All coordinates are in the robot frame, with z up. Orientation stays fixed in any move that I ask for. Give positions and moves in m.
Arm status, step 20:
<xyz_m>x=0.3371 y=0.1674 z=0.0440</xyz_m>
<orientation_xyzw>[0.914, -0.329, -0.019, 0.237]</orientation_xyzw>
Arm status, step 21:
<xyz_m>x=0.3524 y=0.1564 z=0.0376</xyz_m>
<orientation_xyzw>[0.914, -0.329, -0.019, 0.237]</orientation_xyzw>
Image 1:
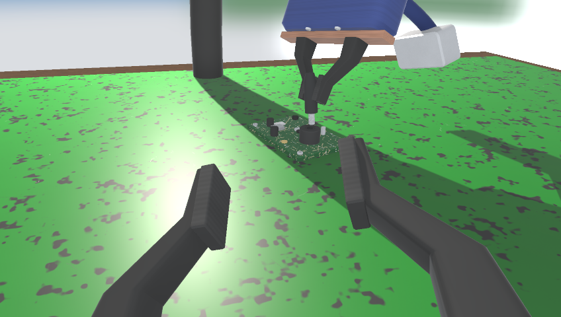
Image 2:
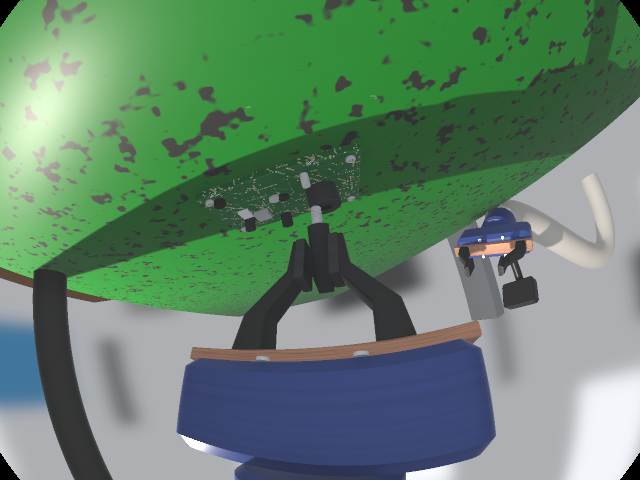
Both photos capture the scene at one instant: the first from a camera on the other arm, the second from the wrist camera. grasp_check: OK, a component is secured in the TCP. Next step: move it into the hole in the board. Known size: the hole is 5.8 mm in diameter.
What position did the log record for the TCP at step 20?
x=0.3371 y=0.1674 z=0.0440

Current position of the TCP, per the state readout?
x=0.3524 y=0.1564 z=0.0376

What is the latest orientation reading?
[0.914, -0.329, -0.019, 0.237]

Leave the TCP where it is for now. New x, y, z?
x=0.3524 y=0.1564 z=0.0376
